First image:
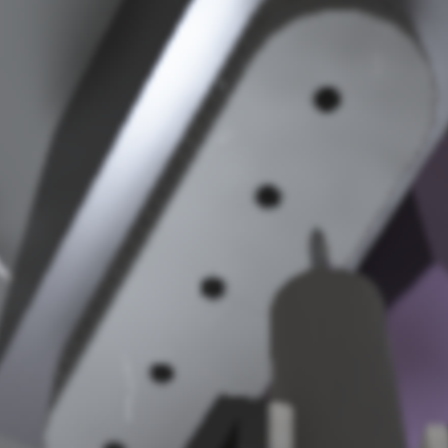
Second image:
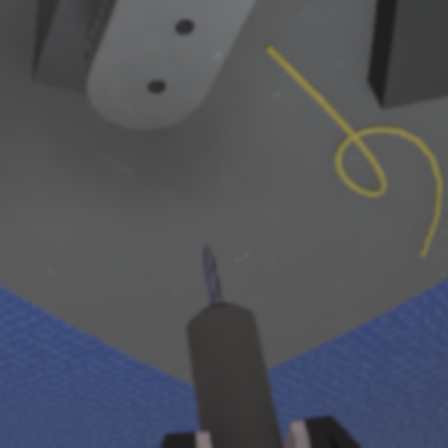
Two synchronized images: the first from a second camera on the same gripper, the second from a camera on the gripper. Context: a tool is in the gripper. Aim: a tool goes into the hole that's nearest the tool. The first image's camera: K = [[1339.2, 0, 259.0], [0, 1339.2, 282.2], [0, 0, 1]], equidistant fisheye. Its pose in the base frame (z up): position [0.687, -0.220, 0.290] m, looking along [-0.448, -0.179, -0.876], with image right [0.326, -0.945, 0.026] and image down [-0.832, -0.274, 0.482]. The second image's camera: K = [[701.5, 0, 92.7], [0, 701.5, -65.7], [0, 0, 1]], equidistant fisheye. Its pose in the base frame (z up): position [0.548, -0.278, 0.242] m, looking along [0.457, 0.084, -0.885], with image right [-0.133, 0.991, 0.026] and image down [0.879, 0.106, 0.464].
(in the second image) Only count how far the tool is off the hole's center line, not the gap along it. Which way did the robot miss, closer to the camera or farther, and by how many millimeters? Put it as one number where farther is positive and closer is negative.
+1.6 mm
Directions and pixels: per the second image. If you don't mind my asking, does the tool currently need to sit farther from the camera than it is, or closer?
closer
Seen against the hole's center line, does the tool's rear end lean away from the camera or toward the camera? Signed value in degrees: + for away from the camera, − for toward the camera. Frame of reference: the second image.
-2
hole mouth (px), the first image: (327, 99)
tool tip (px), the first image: (316, 227)
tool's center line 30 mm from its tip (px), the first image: (337, 414)
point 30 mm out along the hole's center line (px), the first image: (348, 204)
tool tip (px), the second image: (205, 242)
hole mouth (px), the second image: (156, 86)
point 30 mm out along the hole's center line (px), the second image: (174, 202)
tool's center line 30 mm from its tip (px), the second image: (235, 409)
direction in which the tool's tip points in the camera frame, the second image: [-0.03, -0.43, 0.90]
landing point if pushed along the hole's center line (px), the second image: (177, 89)
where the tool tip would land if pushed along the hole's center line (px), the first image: (295, 87)
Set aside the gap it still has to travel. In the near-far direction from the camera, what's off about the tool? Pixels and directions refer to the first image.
It's too near the camera.
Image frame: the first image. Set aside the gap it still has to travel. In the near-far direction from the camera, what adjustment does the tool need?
Move it farther from the camera.
